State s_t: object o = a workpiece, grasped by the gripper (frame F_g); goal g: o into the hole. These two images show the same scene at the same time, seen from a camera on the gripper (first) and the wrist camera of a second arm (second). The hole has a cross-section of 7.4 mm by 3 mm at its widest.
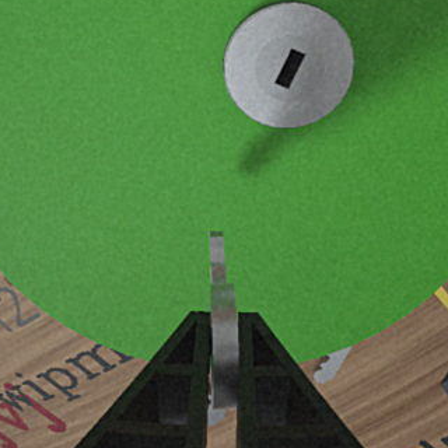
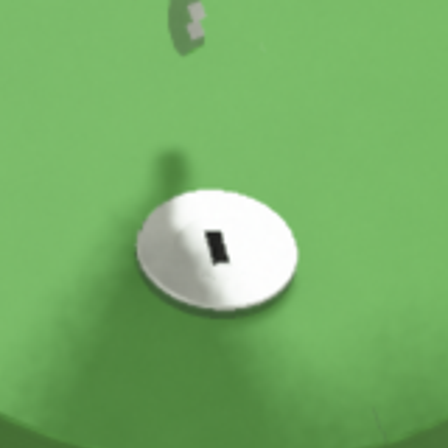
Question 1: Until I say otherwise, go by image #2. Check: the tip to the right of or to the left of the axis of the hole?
left
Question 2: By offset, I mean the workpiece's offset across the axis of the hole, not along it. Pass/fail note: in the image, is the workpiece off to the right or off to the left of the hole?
Off to the left
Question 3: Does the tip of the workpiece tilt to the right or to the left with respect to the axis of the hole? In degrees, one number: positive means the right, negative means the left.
2
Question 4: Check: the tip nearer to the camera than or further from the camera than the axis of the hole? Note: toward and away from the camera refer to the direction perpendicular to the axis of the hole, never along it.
further
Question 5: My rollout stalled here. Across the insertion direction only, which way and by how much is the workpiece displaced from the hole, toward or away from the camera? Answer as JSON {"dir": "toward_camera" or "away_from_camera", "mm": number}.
{"dir": "away_from_camera", "mm": 31.2}
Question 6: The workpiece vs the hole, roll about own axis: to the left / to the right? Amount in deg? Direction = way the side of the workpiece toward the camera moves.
right, 23 deg
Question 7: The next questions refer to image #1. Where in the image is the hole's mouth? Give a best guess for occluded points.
(289, 68)
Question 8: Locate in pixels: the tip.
(215, 235)
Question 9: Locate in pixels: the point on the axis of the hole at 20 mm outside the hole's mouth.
(304, 111)
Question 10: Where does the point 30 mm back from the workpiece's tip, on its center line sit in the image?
(223, 351)
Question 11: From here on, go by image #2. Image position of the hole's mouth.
(217, 247)
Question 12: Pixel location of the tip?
(184, 50)
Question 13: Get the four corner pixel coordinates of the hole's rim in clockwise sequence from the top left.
(202, 230), (222, 228), (232, 264), (212, 265)
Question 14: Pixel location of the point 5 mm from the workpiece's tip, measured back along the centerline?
(186, 24)
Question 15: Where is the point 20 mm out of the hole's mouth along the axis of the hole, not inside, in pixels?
(234, 145)
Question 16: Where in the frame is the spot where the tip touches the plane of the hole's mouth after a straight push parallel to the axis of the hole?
(178, 98)
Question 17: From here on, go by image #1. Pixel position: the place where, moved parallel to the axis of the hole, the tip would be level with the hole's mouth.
(215, 209)
